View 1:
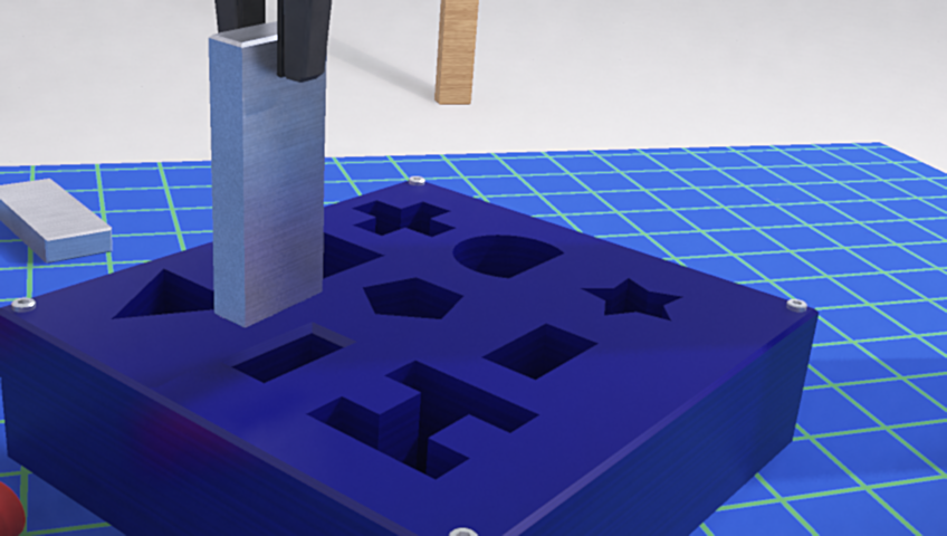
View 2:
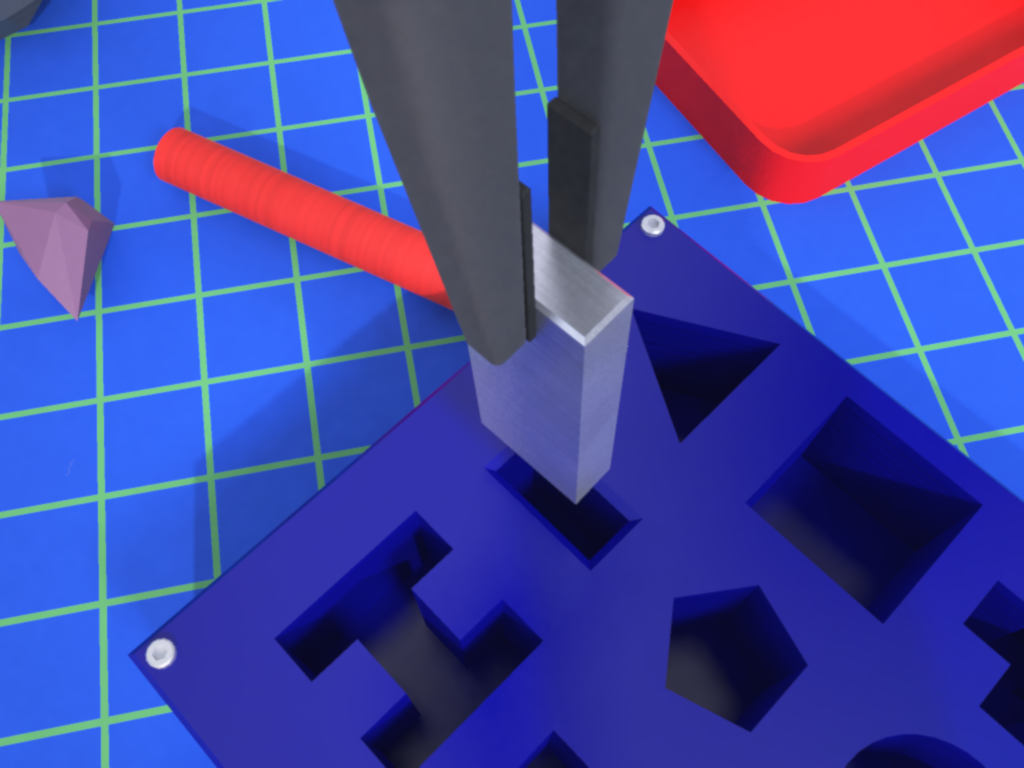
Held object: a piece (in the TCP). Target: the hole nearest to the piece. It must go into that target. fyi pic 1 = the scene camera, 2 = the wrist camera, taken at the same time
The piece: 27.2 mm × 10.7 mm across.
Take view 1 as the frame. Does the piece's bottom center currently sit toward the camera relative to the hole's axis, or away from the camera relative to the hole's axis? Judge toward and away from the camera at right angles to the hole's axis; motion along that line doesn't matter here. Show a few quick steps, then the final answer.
View 1: bottom at (269, 304), hole at (289, 350)
View 2: bottom at (544, 446), hole at (562, 492)
Let g be the gap along the axis, d the offset away from view 1's camera, and s the offset to the right in view 1
s ≈ -5.1 mm
In view 1 it looks 11.7 mm out along the axis: 0.89 g + 0.45 d = 11.7
In view 2 it looks -5.3 mm across the axis (right is positive): 0.98 d + 0.19 s = -5.3
Solving: g = 15.4 mm, d = -4.4 mm
Final answer: Toward

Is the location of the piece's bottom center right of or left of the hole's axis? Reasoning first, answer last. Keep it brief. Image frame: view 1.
Bottom at (269, 304), hole at (289, 350)
Gap along the axis ≈ 15.3 mm
Pushed straight in, it lands at (269, 358)
Its miss has a component of 19.9 px left
Scale that way ≈ 3.89 px/mm
Offset = 19.9 / 3.89 = 5.1 mm
Final answer: Left

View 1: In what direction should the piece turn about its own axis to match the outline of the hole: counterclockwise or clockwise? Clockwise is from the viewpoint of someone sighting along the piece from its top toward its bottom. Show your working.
Across its bottom, its midline runs from (232, 322) to (305, 288)
Matched to the hole, that would run from (230, 321) to (306, 289)
So it's rolled about 2° counterclockwise
Final answer: Clockwise

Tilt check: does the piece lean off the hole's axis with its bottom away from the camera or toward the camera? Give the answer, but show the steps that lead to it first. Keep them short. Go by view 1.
Bottom at (269, 304)
50 mm back along its center line: (269, 115)
If it were straight, that would be at (271, 112)
The difference has a component of 2.7 px toward the camera
At about 1.14 px/mm, that's 2.7 / 1.14 = 2.4 mm
Its top leans asin(2.4 / 50) = 3° that way, so its bottom points away from the camera
Final answer: Away
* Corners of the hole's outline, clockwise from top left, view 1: (229, 360), (312, 326), (346, 341), (264, 378)
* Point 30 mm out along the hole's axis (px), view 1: (291, 244)
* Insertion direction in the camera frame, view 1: [-0.07, 0.92, 0.38]
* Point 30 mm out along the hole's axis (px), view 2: (570, 442)
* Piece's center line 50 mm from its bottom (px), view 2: (541, 333)
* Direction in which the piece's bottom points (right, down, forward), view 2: [0.04, 0.43, 0.90]
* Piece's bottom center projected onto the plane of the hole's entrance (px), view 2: (542, 471)

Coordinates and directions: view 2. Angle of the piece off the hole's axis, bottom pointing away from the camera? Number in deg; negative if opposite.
0

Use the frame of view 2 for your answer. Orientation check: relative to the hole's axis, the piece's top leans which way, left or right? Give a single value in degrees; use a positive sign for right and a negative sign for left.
-3

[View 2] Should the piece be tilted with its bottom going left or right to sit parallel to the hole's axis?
Left
